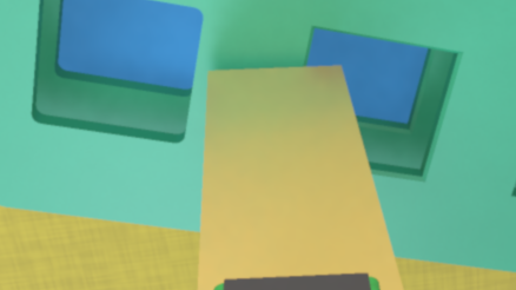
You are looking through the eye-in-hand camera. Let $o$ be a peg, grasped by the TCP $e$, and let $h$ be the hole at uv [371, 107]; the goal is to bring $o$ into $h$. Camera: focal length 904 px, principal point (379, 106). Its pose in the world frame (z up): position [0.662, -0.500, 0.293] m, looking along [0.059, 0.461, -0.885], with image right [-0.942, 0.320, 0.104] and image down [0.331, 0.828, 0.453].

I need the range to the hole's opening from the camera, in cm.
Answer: 21.8 cm

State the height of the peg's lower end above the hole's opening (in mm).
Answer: 3.2 mm

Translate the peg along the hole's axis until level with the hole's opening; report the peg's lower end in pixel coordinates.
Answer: (277, 120)

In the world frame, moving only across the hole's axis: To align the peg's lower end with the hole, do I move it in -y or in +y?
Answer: +y

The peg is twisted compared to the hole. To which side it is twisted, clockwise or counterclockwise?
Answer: Counterclockwise

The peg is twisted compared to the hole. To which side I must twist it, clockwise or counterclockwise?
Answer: Clockwise

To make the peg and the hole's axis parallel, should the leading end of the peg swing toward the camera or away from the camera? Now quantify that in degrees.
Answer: 0 degrees

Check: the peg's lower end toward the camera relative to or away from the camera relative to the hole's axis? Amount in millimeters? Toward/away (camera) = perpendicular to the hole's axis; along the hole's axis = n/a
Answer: away, 0.7 mm

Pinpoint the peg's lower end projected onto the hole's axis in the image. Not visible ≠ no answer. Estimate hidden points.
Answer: (372, 113)

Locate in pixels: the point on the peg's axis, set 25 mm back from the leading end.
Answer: (282, 181)

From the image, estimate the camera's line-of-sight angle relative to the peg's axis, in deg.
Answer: 28 degrees

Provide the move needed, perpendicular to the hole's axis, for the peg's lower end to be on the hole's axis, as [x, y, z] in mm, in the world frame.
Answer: [-22.3, 5.2, 0.0]

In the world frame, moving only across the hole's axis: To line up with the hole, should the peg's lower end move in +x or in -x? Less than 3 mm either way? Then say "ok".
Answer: -x

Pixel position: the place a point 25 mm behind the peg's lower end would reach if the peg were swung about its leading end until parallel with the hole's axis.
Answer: (277, 182)

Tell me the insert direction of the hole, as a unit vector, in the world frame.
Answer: [0.00, 0.00, -1.00]

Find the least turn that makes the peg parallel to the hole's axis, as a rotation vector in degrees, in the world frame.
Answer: [0, 3, 0]

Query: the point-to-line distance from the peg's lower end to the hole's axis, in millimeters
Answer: 22.9 mm
